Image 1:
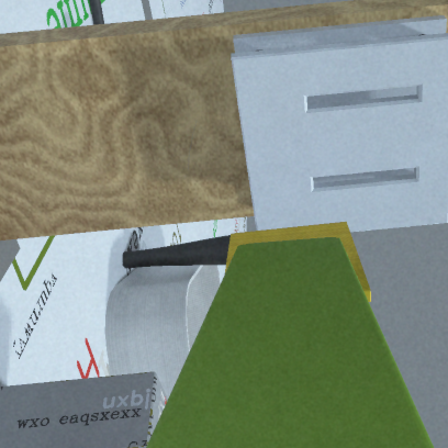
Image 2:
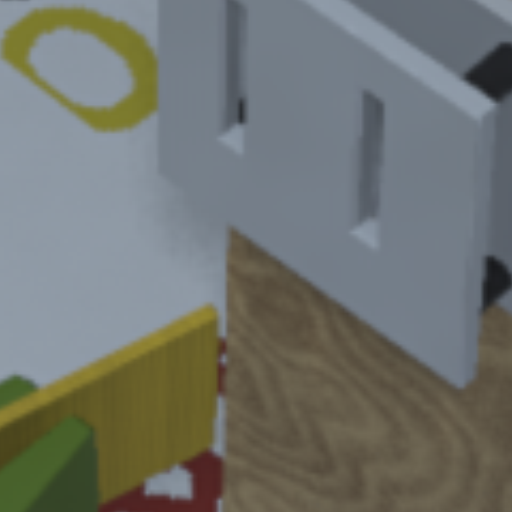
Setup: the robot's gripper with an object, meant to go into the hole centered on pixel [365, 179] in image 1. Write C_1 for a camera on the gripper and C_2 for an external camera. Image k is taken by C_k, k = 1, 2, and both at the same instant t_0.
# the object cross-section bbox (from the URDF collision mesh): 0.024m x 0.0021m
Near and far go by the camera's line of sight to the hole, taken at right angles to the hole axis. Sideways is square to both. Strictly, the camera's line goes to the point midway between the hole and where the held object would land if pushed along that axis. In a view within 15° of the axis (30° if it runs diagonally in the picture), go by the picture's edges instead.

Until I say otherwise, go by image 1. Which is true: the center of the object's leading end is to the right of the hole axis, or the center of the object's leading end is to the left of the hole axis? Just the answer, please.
left
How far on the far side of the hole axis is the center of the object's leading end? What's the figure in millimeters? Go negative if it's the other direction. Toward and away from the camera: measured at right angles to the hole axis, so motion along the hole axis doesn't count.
-4.4
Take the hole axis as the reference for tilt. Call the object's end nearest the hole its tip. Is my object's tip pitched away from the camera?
Yes.
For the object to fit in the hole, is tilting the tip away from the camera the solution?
No
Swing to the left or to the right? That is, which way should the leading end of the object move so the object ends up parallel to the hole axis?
right
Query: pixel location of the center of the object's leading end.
(289, 231)
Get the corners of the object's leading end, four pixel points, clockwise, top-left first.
(230, 233), (346, 221), (347, 230), (232, 242)
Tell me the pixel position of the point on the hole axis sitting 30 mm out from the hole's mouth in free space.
(386, 254)
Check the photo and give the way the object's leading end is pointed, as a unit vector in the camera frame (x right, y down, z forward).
[-0.06, -0.35, 0.93]
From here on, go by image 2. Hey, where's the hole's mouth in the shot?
(366, 168)
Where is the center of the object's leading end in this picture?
(213, 374)
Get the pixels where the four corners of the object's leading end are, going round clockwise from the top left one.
(210, 302), (221, 314), (216, 444), (206, 432)
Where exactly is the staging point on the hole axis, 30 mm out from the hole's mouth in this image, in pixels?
(186, 321)
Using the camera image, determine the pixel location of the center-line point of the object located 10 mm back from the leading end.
(140, 412)
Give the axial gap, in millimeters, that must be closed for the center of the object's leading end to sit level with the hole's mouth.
22.5 mm
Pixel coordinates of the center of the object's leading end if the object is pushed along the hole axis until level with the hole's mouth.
(344, 261)
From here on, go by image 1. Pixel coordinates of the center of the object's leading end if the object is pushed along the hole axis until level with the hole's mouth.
(285, 177)
